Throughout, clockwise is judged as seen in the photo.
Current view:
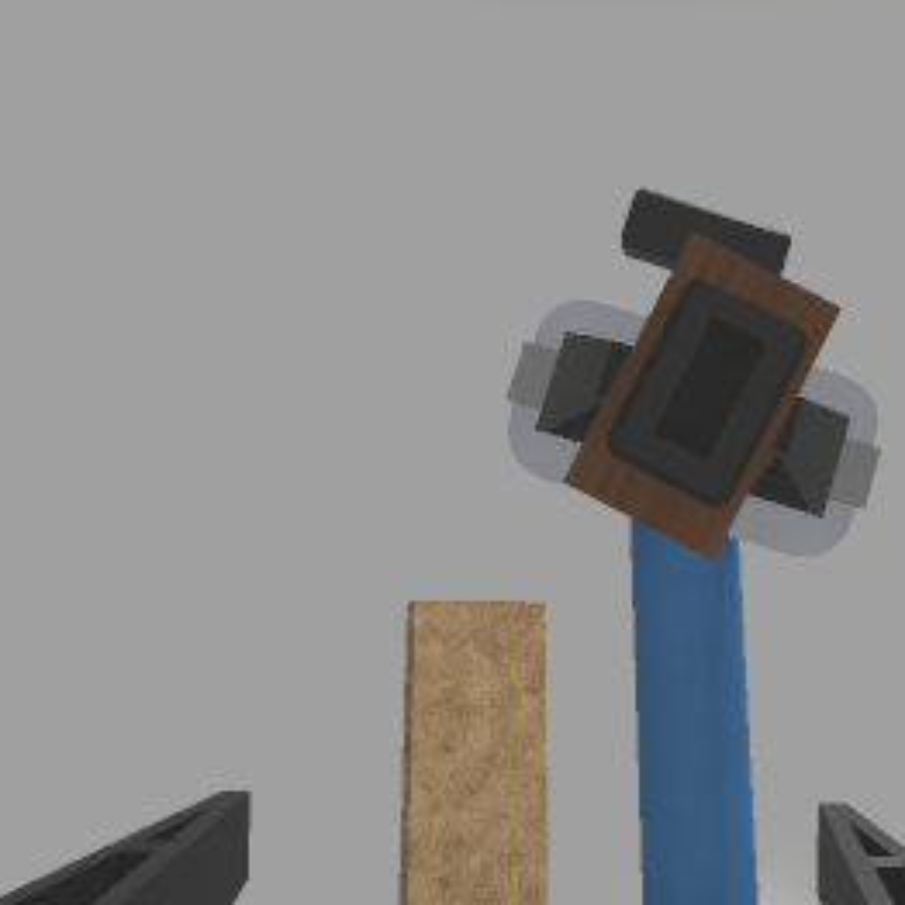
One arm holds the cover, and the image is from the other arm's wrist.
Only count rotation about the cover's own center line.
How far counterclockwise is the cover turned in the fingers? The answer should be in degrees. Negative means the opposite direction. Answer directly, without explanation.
-10
